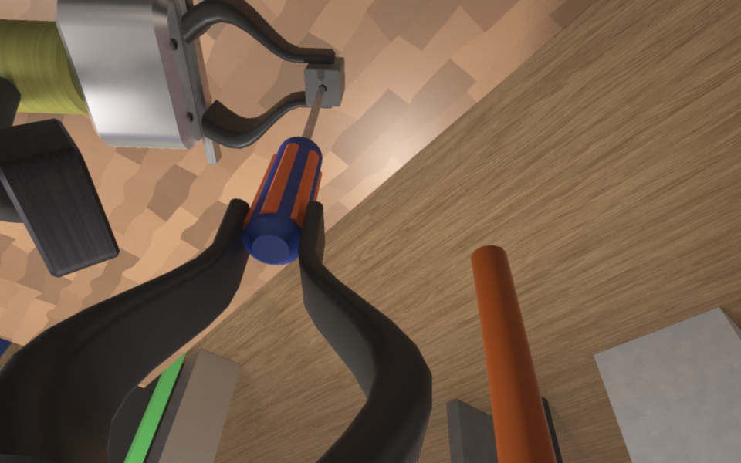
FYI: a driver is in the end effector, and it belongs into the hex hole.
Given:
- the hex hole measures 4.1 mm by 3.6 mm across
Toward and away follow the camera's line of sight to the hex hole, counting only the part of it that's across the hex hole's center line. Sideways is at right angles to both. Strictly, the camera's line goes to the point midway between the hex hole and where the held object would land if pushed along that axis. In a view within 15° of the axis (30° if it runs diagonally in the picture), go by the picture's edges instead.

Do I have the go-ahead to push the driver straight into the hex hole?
Yes. It's lined up and straight, so slide it straight in.
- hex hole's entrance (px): (322, 88)
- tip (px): (321, 89)
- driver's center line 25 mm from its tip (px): (315, 108)
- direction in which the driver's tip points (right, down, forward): [0.01, -0.58, 0.81]
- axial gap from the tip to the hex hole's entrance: 3 mm
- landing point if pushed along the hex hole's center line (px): (322, 87)
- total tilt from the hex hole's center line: 2°
